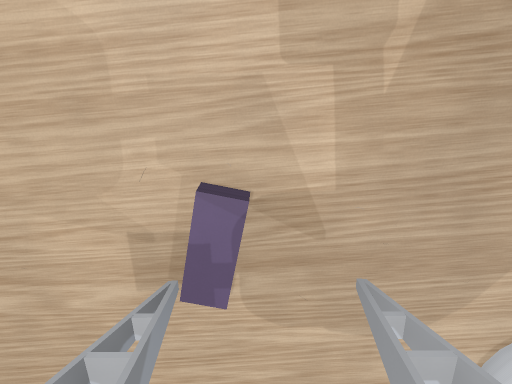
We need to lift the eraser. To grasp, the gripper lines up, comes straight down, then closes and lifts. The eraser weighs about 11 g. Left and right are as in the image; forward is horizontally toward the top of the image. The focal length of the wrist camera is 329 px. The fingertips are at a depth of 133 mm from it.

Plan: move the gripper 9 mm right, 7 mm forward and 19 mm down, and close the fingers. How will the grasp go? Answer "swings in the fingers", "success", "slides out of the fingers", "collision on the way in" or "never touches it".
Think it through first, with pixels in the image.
Open fingertips: (207, 247) and (367, 245)
Their height above the table: 4 mm
Way in: a finger hits the eraser at (196, 260).
Answer: collision on the way in

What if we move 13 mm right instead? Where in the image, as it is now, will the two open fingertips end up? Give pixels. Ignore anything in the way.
(211, 285) and (389, 283)

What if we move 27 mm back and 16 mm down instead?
(190, 312) and (341, 311)
